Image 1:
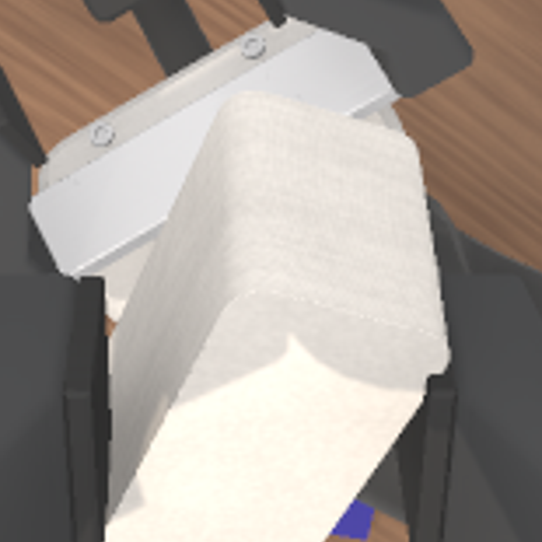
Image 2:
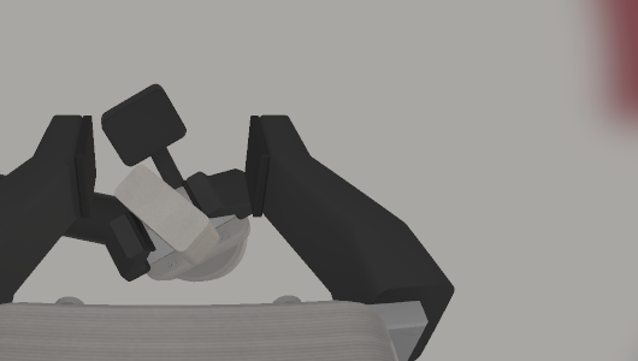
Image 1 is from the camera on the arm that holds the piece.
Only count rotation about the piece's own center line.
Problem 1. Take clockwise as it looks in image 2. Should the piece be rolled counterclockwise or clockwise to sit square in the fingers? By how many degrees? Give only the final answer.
21° clockwise

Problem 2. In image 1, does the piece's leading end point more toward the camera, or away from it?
away

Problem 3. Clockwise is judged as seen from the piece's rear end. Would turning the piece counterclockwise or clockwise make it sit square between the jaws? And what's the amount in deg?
21° counterclockwise
